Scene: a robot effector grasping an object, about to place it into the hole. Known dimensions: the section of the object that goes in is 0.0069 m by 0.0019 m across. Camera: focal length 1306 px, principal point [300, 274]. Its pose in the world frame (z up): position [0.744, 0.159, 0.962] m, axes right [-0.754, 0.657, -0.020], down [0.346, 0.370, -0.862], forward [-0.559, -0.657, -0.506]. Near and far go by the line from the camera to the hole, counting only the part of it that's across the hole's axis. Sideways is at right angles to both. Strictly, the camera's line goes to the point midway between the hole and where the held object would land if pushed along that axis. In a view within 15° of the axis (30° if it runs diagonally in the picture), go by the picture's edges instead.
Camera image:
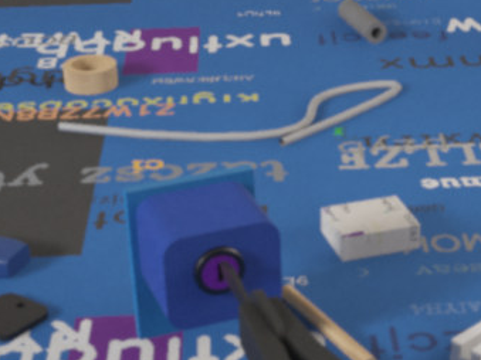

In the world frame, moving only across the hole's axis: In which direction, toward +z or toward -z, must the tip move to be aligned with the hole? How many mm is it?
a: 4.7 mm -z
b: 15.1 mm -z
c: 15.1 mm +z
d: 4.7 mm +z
a
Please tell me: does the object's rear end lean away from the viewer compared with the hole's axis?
yes
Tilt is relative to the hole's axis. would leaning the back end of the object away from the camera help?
no
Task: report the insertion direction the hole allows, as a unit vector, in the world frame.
[-0.34, -0.94, 0.00]
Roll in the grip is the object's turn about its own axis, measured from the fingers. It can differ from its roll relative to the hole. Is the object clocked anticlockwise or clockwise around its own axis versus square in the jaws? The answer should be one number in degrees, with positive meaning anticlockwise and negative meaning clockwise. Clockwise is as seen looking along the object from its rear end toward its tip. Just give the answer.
0
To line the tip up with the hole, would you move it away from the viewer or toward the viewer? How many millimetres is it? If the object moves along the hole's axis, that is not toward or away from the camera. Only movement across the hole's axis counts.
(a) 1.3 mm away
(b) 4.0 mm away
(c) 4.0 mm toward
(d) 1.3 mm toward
b
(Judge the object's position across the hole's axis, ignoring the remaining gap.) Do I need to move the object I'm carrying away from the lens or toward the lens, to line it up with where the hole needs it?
I need to move it away from the lens.
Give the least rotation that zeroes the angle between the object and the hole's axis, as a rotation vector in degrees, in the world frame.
[5, -2, 0]
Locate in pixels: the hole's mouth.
[220, 272]
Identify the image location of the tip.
[223, 263]
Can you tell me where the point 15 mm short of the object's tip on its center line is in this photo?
[238, 288]
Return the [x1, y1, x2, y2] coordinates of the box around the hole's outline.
[217, 262, 224, 282]
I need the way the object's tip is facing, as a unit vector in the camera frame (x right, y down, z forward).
[-0.36, -0.54, 0.76]
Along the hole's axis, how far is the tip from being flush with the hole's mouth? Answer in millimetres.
2.5 mm
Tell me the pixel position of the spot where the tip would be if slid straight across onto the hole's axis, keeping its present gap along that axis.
[222, 275]
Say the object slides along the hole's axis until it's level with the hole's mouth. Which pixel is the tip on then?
[221, 260]
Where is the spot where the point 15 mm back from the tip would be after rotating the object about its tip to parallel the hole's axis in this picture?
[238, 284]
